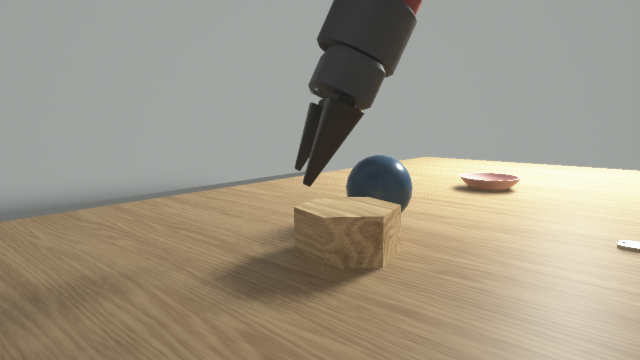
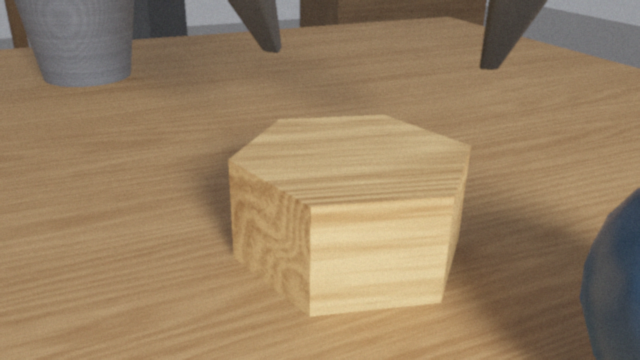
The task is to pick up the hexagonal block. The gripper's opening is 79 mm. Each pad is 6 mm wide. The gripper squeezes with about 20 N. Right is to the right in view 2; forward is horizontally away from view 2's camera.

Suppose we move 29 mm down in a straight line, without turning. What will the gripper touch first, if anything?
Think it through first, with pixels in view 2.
Path of the gripper's tip: [376, 57] to [372, 125]
Height above the table: 65 mm to 36 mm
Nothing is in the way.
Answer: Nothing
